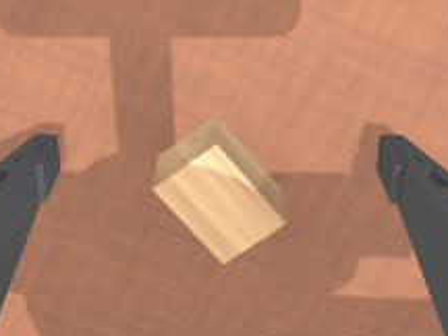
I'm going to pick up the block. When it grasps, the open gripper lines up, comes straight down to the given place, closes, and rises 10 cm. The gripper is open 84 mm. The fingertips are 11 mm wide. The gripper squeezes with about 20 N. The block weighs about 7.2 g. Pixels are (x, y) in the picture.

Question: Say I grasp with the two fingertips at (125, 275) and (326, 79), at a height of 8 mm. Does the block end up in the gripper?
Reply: Yes.
